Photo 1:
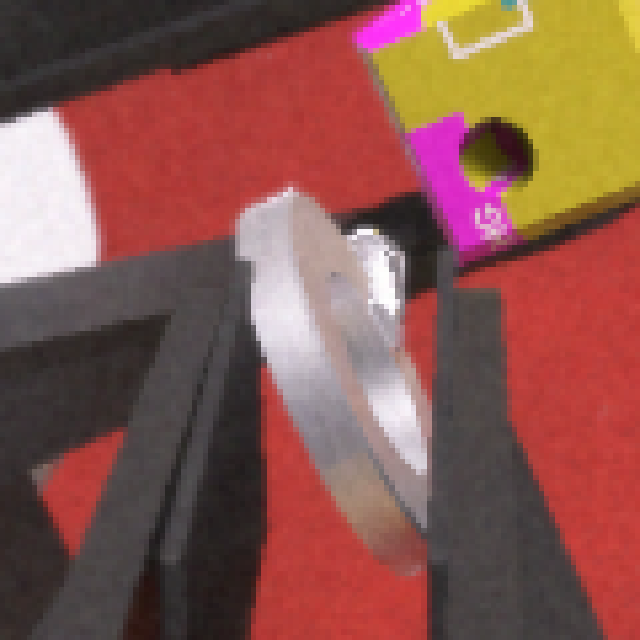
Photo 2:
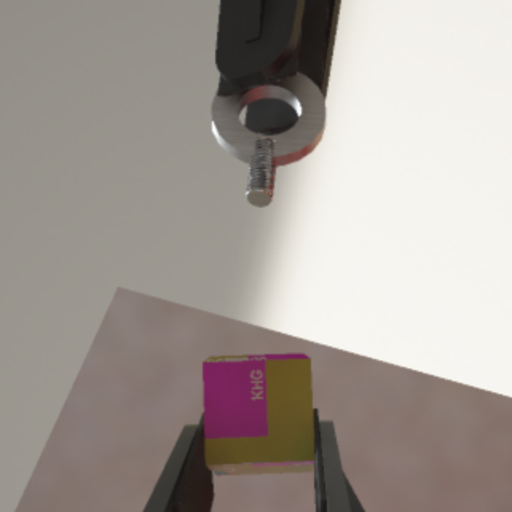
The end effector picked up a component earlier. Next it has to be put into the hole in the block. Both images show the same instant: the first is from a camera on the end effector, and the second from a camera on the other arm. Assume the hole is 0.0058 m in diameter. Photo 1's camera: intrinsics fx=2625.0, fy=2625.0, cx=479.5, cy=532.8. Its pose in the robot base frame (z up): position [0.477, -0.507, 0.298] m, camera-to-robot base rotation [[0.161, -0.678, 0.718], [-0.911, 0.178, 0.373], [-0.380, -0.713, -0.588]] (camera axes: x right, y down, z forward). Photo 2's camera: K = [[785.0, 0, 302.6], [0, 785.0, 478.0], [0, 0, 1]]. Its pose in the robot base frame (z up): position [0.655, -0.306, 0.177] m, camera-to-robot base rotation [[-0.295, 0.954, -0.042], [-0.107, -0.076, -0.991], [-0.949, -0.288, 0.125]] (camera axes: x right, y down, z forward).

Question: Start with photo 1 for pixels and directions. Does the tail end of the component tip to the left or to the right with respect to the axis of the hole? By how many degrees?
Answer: Right, 16 degrees
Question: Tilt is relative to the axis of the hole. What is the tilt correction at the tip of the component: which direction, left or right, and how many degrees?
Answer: Right, 16°
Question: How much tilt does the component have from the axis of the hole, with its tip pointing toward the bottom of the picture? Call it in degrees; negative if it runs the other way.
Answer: 0
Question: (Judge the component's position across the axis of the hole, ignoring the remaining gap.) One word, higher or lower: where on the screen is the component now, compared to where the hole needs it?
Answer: higher
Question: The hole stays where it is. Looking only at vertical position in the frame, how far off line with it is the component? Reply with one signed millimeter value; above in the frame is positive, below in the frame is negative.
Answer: +1.6 mm
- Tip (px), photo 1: [367, 268]
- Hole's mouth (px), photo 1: [497, 157]
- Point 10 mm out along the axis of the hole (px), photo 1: [457, 197]
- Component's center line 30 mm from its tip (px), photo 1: [344, 459]
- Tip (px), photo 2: [259, 198]
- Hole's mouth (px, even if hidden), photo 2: [272, 361]
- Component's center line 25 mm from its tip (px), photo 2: [271, 92]
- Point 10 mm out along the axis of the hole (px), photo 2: [270, 306]
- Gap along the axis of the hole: 30.5 mm
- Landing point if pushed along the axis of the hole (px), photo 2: [265, 363]
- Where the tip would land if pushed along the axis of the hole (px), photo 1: [502, 136]
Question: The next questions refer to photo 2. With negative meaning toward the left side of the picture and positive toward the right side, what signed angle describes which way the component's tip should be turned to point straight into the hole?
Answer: +7°
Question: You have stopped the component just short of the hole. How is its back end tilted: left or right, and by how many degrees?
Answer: Right, 7°
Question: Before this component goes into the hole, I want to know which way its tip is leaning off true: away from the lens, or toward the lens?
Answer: Toward the lens
